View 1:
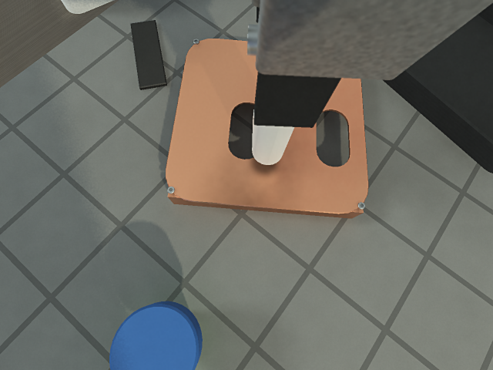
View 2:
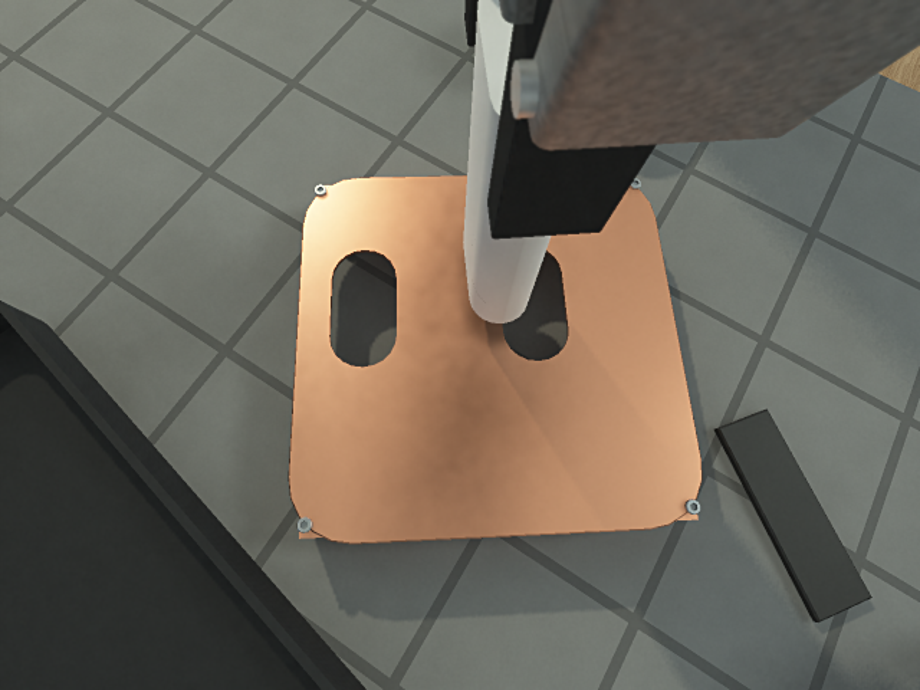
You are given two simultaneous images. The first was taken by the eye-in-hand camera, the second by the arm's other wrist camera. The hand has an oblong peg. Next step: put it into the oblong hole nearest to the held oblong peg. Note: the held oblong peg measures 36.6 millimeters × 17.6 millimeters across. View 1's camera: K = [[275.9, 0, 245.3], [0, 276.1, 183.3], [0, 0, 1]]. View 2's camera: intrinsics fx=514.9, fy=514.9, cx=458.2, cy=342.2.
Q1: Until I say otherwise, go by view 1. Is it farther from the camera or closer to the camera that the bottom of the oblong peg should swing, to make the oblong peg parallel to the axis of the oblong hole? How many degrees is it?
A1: closer, 2 deg
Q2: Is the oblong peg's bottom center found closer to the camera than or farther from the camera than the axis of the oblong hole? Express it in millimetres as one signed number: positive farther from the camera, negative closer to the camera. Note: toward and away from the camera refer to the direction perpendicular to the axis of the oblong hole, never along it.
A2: -6
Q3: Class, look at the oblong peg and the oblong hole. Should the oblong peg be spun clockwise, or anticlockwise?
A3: clockwise
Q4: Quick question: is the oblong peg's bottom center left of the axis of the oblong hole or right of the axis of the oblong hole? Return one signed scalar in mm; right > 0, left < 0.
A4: +13
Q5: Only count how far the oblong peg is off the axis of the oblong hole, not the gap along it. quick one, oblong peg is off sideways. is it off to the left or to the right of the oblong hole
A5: to the right
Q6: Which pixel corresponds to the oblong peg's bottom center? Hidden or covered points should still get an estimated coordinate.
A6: [267, 135]
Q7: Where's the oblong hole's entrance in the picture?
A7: [246, 129]
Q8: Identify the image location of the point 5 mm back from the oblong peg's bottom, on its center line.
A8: [268, 131]
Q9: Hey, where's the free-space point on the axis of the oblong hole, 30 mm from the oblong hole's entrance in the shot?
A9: [248, 100]
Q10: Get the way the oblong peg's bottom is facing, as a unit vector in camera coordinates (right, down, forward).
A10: [-0.03, 0.28, 0.96]
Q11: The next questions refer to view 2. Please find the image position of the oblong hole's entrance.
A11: [533, 301]
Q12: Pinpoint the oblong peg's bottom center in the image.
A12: [494, 268]
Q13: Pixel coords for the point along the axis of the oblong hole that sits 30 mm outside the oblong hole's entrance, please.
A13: [551, 256]
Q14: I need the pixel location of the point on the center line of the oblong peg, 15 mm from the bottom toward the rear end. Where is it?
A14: [499, 241]
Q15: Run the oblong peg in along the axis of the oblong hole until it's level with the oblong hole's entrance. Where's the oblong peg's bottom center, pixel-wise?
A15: [492, 281]
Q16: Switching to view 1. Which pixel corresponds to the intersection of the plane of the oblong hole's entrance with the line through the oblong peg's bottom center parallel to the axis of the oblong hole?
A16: [266, 142]
